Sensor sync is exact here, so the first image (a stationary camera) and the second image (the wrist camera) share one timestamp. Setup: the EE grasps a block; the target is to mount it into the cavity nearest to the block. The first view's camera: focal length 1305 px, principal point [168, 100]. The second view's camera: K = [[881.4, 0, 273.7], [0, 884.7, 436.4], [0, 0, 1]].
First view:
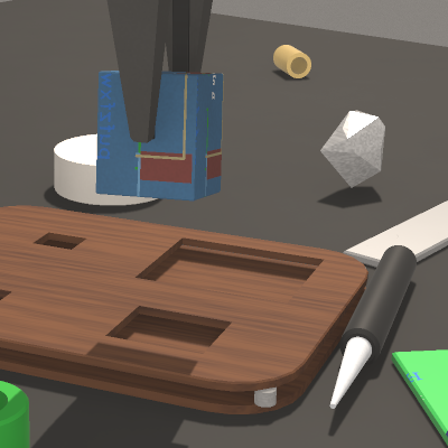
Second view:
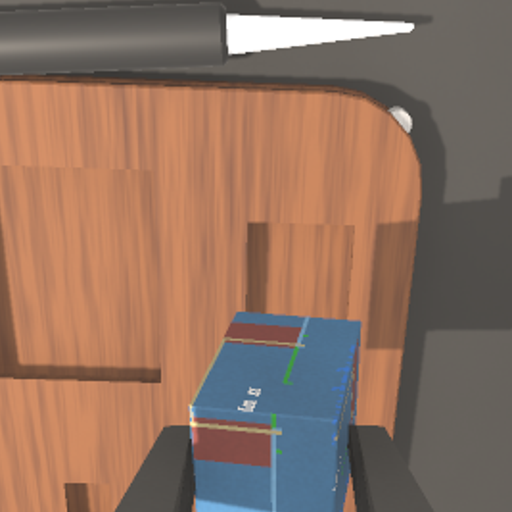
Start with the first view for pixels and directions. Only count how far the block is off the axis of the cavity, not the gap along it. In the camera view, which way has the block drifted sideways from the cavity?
To the left
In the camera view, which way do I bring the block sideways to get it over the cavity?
To the right
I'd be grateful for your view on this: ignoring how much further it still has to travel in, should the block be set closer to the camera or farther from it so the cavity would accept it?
closer
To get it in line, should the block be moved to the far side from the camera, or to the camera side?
To the camera side, 2 mm.
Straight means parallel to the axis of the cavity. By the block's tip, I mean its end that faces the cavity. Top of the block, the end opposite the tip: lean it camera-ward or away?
Camera-ward
